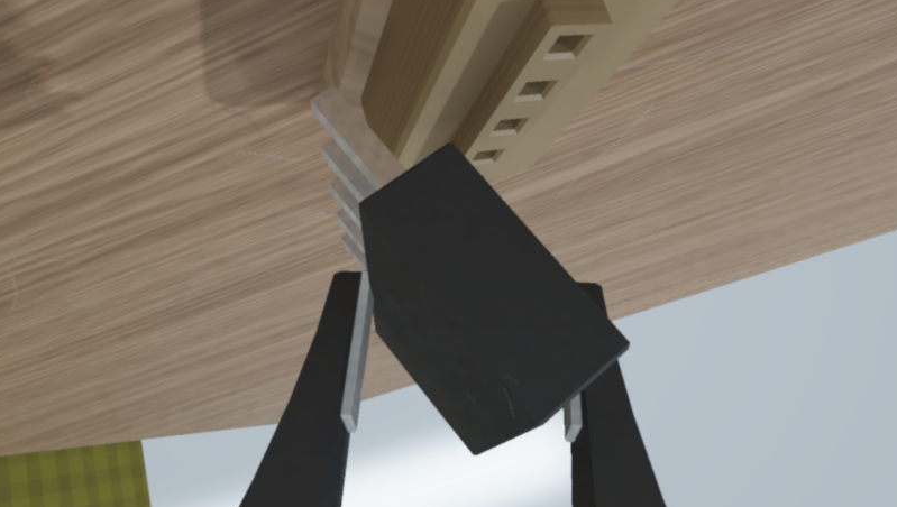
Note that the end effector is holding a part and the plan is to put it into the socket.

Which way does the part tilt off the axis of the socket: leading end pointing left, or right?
left
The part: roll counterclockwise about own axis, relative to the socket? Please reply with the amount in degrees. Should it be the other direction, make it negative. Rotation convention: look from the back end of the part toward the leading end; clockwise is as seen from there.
12
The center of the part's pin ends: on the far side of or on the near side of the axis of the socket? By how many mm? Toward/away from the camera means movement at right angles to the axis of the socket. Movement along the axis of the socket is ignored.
8.0 mm to the near side
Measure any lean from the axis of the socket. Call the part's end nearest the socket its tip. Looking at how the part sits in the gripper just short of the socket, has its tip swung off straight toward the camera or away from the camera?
Its tip has swung 2° toward the camera.
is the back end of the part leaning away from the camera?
yes
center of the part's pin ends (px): (338, 181)
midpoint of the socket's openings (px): (508, 127)
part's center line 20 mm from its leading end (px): (454, 322)
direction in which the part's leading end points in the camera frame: [-0.64, -0.74, 0.21]
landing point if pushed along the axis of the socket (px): (330, 148)
